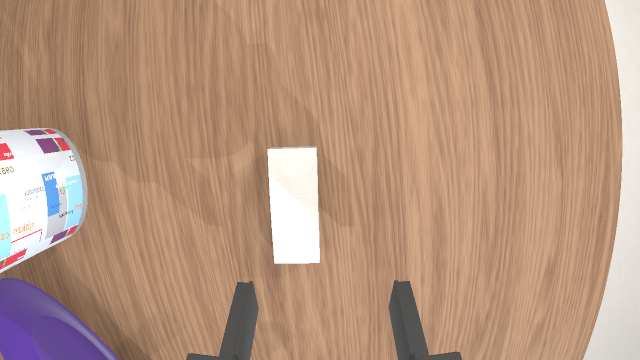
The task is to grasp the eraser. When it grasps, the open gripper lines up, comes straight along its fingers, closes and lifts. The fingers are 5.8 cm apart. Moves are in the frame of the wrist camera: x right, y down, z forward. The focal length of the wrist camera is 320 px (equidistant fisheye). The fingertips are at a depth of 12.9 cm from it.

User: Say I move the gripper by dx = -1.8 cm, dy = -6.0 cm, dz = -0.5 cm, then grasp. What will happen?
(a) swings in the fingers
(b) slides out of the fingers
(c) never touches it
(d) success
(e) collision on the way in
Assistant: c

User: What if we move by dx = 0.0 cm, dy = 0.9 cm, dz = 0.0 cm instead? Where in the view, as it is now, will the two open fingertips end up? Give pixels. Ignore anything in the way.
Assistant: (257, 312) and (390, 312)

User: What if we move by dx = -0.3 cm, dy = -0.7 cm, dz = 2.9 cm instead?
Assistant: (260, 262) and (374, 262)
